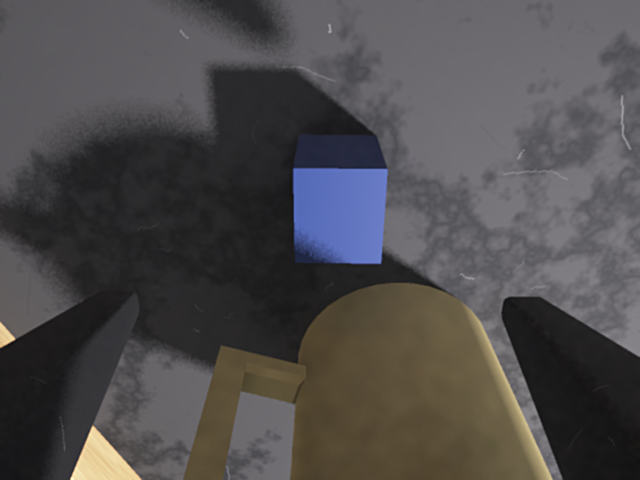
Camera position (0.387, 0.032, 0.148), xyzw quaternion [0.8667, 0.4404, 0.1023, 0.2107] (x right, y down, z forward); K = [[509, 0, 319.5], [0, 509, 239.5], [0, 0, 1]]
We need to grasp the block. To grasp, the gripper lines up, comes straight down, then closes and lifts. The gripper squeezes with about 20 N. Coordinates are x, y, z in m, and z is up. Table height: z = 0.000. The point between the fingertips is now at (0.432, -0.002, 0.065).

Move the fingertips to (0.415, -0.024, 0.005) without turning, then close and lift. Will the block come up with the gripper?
No

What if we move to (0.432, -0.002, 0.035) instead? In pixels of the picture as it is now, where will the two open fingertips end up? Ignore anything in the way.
(177, 232) and (464, 236)

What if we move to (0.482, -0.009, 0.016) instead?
(281, 331) and (503, 334)
